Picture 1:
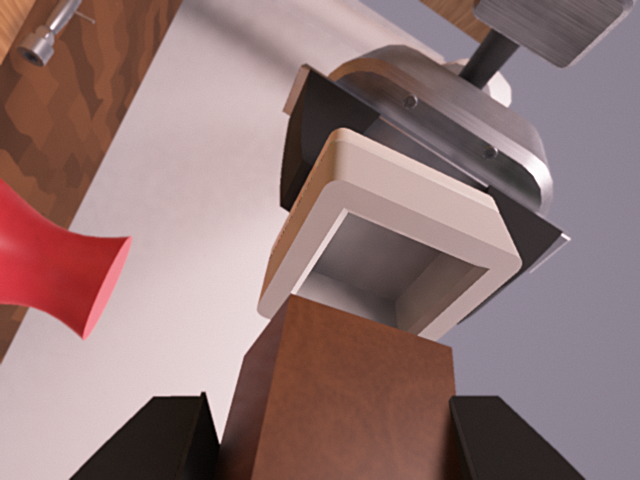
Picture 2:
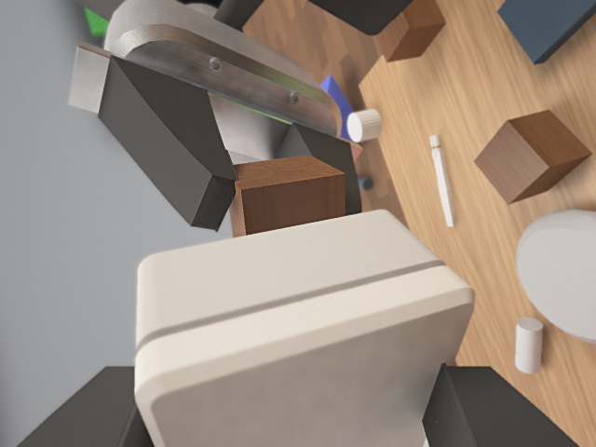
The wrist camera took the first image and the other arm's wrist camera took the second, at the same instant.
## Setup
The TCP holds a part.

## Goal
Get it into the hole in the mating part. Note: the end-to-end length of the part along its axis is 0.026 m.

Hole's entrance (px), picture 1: (377, 290)
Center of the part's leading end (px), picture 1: (337, 351)
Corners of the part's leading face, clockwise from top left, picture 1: (290, 292), (452, 346), (368, 391), (243, 355)
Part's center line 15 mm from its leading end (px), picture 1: (326, 444)
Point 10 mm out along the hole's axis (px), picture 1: (379, 324)
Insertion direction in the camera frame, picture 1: [0.07, -0.65, 0.76]
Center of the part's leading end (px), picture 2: (298, 231)
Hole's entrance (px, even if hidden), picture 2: (281, 322)
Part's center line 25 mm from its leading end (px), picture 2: (271, 202)
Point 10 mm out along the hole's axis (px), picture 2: (268, 290)
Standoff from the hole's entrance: 24 mm
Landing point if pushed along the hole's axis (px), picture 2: (335, 291)
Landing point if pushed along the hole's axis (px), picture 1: (341, 259)
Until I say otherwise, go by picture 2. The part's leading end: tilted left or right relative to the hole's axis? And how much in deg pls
Right, 4°
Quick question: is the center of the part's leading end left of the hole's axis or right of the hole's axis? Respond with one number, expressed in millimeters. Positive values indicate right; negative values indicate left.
13
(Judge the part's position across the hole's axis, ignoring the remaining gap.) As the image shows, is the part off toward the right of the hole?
Yes
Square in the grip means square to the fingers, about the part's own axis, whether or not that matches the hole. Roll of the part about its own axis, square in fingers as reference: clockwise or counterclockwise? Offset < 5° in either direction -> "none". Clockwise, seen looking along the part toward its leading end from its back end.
Clockwise
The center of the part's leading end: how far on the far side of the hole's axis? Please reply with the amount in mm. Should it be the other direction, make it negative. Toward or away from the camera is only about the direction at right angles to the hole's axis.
-1
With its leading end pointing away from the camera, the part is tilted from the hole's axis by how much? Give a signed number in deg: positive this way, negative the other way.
-10
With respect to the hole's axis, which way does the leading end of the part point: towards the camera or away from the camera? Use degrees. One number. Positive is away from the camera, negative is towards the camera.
-10
